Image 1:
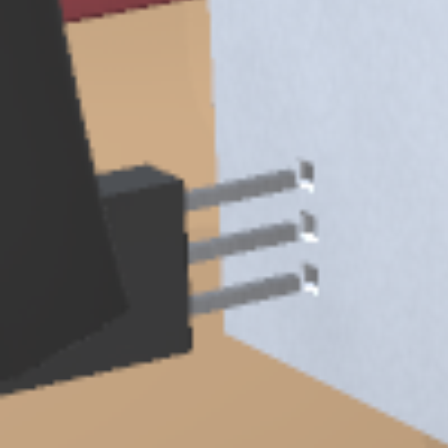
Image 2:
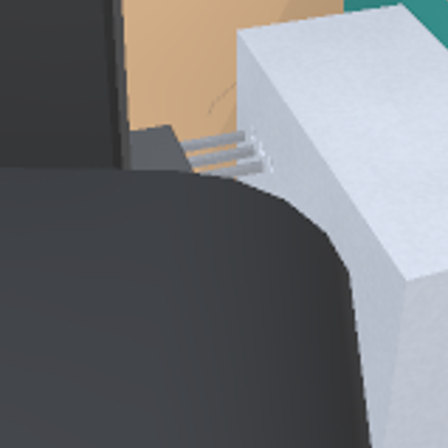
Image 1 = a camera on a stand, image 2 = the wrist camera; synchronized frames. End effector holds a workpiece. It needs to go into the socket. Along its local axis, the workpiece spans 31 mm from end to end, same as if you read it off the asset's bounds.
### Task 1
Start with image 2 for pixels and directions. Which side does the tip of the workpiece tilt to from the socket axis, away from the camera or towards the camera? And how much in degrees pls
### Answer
0 degrees
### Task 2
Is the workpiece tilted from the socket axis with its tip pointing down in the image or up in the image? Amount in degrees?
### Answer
0 degrees
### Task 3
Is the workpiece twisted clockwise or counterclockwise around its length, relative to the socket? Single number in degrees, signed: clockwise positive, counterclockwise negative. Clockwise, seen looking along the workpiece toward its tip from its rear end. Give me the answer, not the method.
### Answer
0
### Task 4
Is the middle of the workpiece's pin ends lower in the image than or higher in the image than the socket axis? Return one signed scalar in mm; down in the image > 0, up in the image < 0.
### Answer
0.0
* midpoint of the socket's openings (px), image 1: (308,226)
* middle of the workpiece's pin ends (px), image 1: (294,230)
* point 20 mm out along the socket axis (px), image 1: (37,286)
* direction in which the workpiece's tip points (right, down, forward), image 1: [0.86, -0.22, 0.47]
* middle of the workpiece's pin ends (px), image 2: (253,150)
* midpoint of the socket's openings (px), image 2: (261,149)
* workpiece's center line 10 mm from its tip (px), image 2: (176,165)
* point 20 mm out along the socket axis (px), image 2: (106,177)
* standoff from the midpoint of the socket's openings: 1.1 mm
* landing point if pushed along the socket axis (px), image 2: (261,149)
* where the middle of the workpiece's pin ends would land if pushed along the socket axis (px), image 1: (309,227)
